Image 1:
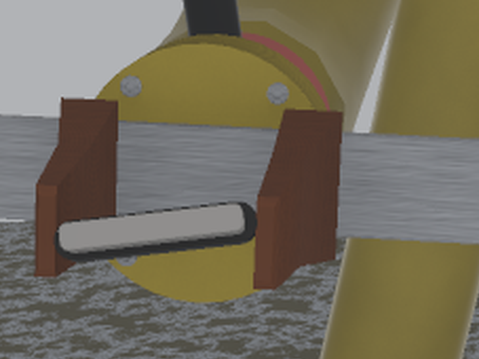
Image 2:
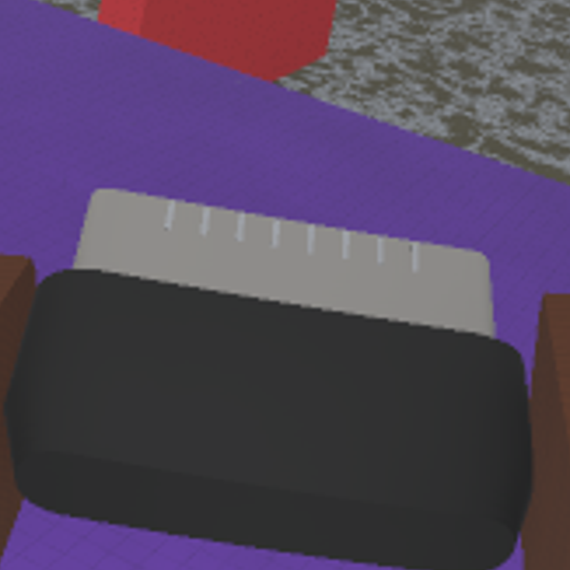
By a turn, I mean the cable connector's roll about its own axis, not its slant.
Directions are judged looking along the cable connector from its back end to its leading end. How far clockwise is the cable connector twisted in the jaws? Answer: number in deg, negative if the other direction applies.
10
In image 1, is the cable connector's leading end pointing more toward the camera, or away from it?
toward
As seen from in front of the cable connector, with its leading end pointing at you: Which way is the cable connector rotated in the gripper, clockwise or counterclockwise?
counterclockwise
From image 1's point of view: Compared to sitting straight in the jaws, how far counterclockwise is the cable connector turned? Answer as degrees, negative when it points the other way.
10
